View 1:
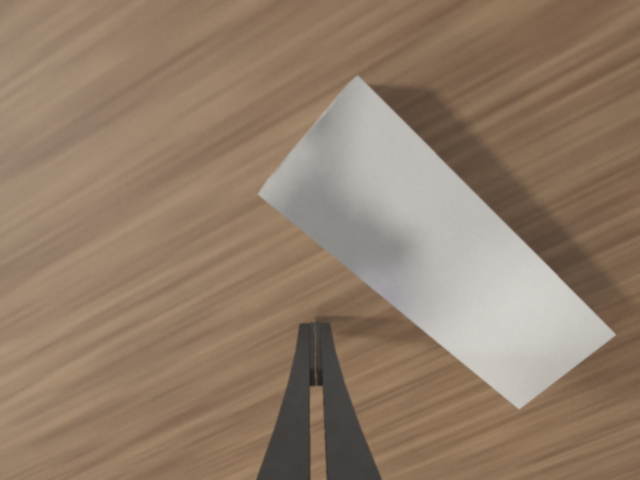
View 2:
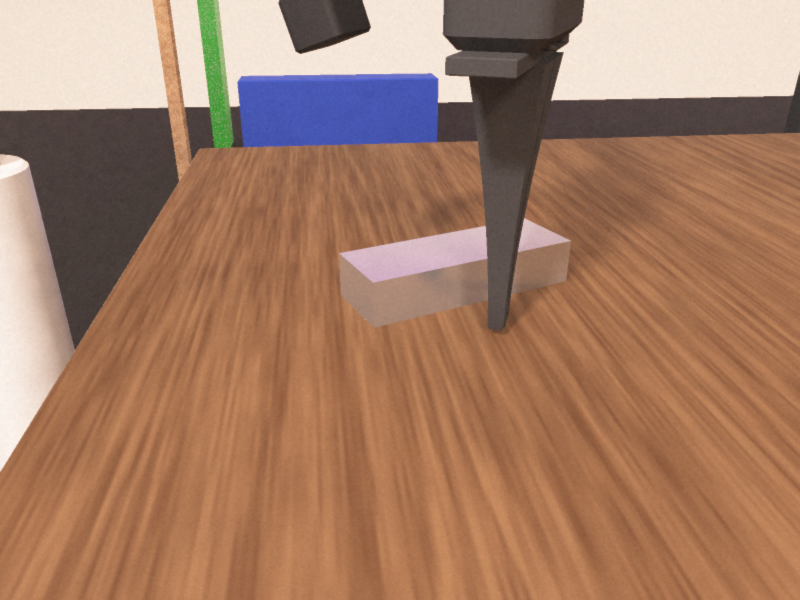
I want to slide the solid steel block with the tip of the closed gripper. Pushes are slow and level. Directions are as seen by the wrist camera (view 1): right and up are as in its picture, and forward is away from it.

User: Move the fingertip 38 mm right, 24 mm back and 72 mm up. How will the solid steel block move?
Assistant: It slides, and turns clockwise by about 45° (seen from above).

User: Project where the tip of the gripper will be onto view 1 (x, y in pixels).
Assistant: [431, 128]

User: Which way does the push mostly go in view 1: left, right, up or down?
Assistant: up
